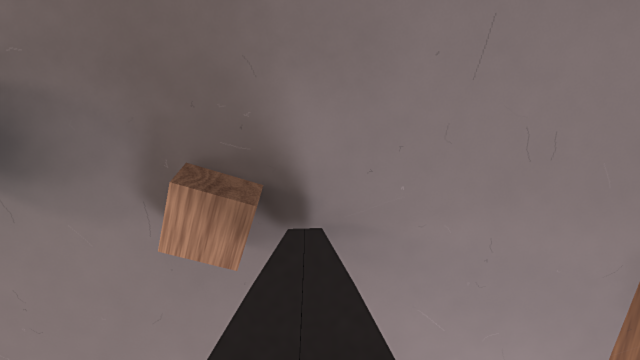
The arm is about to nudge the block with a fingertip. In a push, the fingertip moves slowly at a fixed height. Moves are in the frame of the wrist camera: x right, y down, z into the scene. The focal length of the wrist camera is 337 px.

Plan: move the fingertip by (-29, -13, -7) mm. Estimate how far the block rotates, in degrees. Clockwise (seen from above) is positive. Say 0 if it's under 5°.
-21

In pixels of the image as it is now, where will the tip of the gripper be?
(236, 212)

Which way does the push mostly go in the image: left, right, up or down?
left

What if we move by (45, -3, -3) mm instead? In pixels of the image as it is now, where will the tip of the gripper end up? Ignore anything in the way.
(410, 234)

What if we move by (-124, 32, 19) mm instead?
(55, 297)

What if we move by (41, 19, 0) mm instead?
(400, 283)
